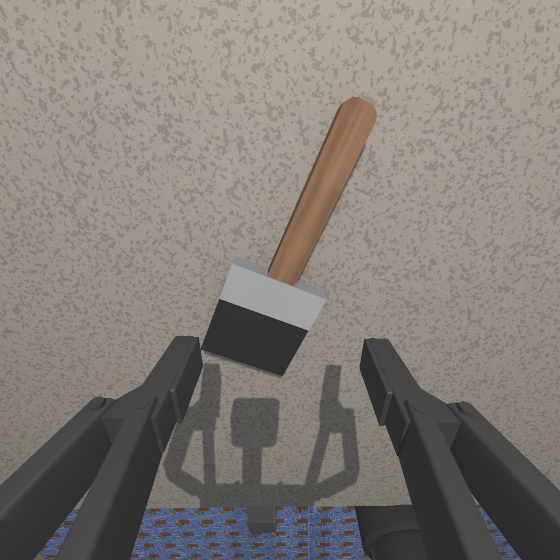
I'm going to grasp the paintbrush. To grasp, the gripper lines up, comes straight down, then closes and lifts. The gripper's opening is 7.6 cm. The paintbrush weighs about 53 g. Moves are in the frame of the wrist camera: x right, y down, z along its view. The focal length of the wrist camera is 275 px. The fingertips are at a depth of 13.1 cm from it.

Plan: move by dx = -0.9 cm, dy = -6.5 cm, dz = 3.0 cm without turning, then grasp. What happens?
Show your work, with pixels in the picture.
Open fingertips: (200, 226) and (330, 227)
Their height above the table: 0.7 cm
Way in: clear.
The fingers overlap it by 0.5 cm from their tips.
Width at the pads: 1.9 cm
Once gripped, the pads press on it head-on.
Weight: about 53 g
Center of mass: (277, 285), 4.1 cm horizontally from the middle of where it's gripped
The pads can hold that.
Answer: It's held firmly, and lifts cleanly.
